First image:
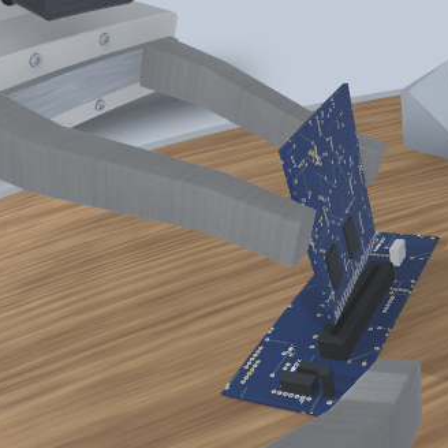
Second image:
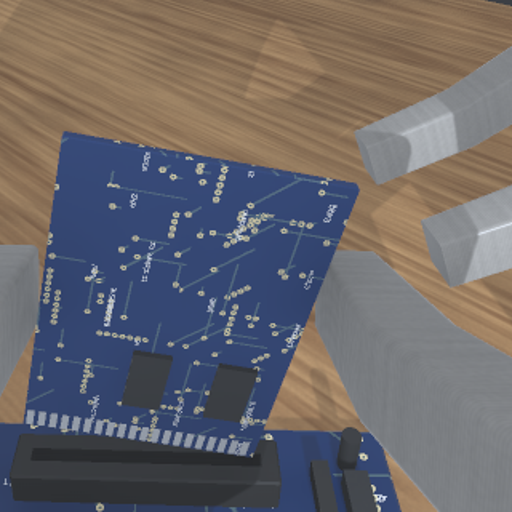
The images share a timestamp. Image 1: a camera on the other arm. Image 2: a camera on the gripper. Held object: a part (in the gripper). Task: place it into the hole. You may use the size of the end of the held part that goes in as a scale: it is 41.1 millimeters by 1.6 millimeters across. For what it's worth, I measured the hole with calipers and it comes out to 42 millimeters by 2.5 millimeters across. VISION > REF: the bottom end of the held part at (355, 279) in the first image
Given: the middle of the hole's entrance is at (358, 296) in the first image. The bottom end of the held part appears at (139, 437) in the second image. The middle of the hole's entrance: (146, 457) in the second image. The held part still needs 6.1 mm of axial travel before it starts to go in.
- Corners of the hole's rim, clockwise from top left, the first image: (375, 264), (382, 265), (337, 335), (329, 334)
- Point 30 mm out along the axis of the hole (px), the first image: (347, 213)
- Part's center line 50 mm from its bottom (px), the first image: (322, 142)
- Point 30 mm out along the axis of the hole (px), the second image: (143, 336)
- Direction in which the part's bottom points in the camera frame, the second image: [-0.19, 0.86, 0.48]
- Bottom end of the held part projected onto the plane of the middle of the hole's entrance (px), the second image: (139, 459)
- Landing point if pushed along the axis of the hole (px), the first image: (357, 294)
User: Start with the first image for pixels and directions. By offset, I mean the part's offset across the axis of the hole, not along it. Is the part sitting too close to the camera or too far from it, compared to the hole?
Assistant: Too far
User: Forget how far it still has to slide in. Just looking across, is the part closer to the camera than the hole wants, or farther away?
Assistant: farther away
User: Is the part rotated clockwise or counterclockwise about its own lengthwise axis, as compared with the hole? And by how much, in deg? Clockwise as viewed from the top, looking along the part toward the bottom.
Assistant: 0°
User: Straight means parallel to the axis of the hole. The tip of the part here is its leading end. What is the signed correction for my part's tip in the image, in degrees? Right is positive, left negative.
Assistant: -5°
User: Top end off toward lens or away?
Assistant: toward
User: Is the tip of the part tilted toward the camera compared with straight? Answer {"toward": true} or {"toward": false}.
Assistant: {"toward": false}
